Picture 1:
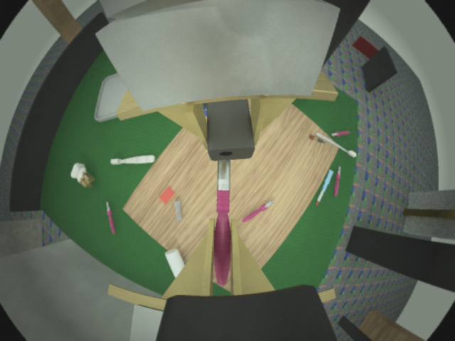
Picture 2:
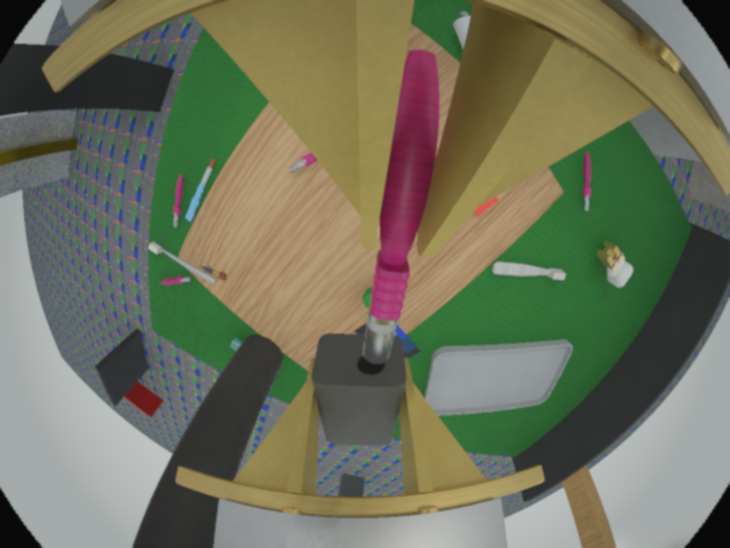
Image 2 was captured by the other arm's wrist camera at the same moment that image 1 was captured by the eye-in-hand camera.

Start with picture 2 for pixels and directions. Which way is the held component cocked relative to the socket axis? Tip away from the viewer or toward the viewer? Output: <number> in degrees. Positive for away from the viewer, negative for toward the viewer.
-1
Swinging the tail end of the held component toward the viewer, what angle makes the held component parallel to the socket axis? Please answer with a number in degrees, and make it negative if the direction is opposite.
1
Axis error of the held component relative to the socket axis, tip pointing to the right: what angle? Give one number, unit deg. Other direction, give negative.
-5
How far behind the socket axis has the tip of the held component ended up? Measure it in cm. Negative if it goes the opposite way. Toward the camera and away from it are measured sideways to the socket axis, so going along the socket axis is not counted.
-0.01
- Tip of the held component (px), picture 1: (224, 160)
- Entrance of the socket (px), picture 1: (225, 154)
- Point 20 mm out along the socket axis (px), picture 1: (228, 186)
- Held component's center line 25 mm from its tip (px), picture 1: (223, 202)
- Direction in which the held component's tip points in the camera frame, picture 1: [0.02, -0.98, 0.21]
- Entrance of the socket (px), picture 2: (370, 363)
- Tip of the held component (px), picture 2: (375, 354)
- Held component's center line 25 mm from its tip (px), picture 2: (389, 282)
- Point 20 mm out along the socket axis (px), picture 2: (373, 313)
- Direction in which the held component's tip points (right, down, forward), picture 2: [-0.10, 0.86, 0.49]
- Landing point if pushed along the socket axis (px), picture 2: (375, 363)
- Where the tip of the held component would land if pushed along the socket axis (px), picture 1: (223, 154)
